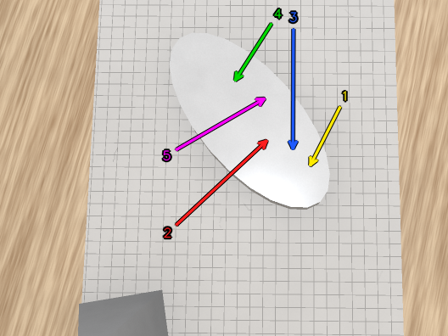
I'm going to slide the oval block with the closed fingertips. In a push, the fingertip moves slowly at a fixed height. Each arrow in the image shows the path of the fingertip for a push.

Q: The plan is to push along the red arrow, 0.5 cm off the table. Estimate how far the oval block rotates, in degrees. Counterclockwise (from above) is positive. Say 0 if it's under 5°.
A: 25
